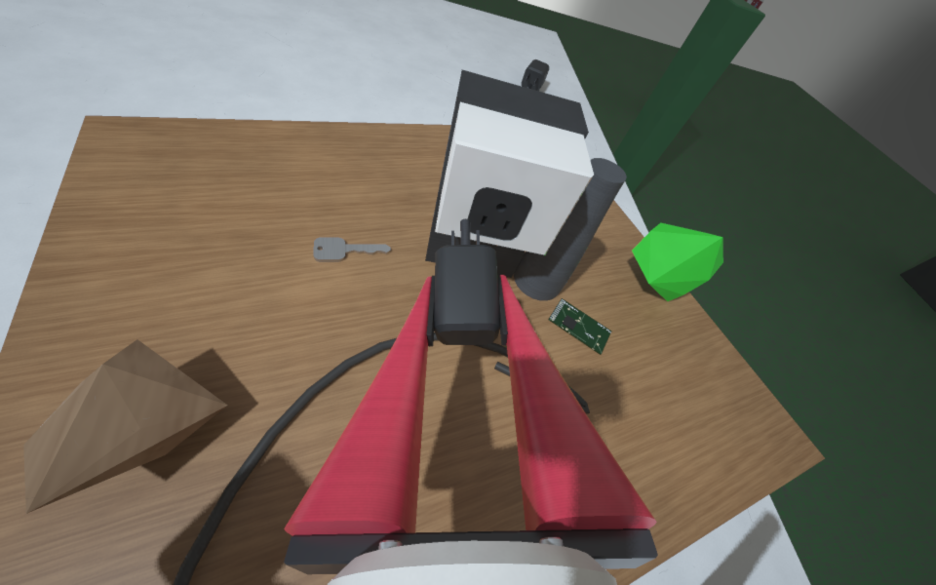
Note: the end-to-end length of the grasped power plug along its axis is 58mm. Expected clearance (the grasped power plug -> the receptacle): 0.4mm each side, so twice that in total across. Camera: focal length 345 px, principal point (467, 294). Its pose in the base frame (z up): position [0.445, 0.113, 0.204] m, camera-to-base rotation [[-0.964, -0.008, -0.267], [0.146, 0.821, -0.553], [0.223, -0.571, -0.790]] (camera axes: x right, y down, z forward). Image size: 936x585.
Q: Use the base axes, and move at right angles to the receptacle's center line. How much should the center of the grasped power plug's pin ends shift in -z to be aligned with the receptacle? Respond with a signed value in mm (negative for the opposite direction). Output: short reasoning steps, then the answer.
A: Move right ≈ 16.4 mm, along [-0.95, 0.21, 0.22]
Move away from the camera ≈ 2.0 mm, along [-0.21, 0.05, -0.98]
z: 16.4 × 0.22 + 2.0 × -0.98 = 1.6 mm
=> -1.6
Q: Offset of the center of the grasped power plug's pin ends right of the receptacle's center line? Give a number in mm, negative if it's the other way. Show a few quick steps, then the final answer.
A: Tip at (465, 227), receptacle at (497, 216)
Gap along the axis ≈ 11.9 mm
Pushed straight in, it lands at (466, 212)
Its miss has a component of 31.2 px left
Scale that way ≈ 1.9 px/mm
Offset = 31.2 / 1.9 = 16.4 mm
=> -16.4
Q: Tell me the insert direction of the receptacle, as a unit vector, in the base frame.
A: [-0.21, -0.98, 0.00]
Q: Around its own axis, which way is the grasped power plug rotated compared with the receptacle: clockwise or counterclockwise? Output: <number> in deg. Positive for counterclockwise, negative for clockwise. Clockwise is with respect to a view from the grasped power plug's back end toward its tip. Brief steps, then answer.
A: Across its tip, its midline runs from (451, 227) to (479, 227)
Matched to the receptacle, that would run from (451, 226) to (478, 229)
So it's rolled about 13° counterclockwise
=> +13
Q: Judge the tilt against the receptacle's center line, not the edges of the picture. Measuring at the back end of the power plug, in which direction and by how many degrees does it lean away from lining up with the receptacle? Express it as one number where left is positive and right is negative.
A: -4°
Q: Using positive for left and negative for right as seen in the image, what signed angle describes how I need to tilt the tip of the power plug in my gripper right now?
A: -4°
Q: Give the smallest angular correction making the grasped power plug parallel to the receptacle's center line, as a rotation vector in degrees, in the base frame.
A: [12, -3, -7]
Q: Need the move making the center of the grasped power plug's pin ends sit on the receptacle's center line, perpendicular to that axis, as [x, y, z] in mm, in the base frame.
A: [-16.1, 3.5, 1.7]
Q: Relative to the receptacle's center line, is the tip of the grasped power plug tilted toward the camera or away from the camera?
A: Toward
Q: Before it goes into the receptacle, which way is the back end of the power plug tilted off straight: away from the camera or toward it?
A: The back end is tilted 14° away from the camera.
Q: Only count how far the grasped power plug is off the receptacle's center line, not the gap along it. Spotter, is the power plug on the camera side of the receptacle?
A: Yes
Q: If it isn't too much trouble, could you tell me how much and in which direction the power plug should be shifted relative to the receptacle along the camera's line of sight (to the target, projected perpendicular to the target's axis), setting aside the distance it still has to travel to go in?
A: 2.0 mm away from the camera
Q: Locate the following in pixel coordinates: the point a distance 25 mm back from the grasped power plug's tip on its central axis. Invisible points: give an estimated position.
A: (466, 272)
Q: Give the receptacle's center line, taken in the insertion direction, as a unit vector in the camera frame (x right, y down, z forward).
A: [0.06, -0.80, 0.60]
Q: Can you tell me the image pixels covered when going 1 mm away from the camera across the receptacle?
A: 1.5
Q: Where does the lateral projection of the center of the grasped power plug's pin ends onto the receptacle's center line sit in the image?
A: (497, 232)
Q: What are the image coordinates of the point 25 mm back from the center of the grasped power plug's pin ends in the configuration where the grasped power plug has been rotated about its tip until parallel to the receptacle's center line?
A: (461, 264)
